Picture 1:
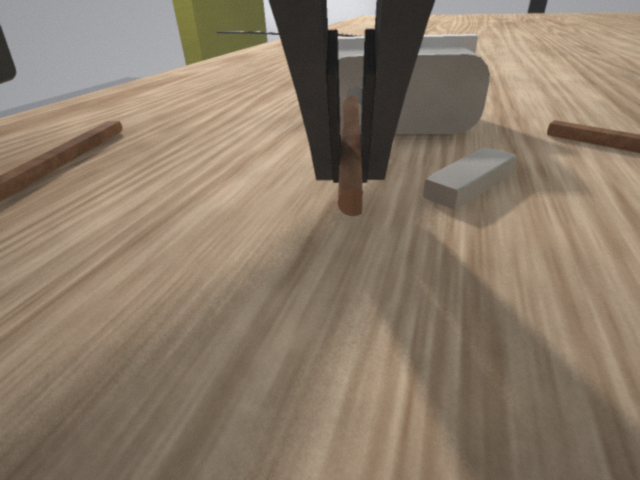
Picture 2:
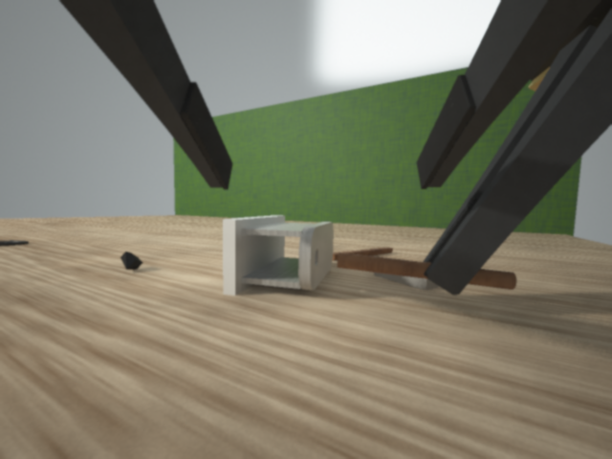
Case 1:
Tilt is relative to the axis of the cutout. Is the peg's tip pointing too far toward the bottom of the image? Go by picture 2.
No
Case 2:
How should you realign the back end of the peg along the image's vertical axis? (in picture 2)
Tilt it up
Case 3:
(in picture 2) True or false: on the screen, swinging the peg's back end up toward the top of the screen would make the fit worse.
False
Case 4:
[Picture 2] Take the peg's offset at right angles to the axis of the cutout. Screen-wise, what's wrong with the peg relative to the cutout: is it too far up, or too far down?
It's too far down on the screen.
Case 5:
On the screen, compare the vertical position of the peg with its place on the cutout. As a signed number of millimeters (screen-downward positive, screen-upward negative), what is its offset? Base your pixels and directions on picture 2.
+1 mm
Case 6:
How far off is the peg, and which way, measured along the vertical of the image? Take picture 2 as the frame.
1 mm toward the bottom
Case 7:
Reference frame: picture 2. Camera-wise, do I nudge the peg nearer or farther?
farther
